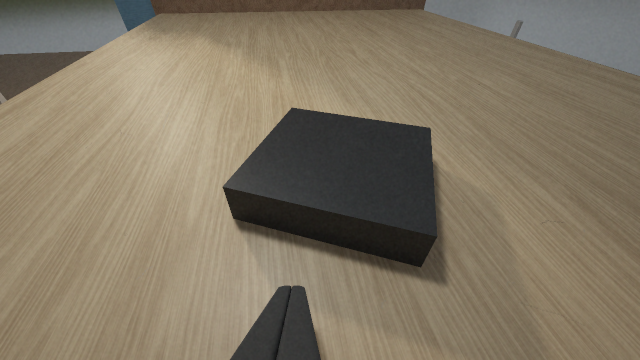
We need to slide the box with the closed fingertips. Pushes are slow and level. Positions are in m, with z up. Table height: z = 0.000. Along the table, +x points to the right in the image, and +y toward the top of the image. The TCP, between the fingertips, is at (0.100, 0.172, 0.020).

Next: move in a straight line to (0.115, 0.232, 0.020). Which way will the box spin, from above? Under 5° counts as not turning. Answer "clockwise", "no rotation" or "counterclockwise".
no rotation

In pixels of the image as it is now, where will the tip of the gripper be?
(326, 188)

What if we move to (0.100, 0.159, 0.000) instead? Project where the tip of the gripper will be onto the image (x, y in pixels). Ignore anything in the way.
(292, 343)
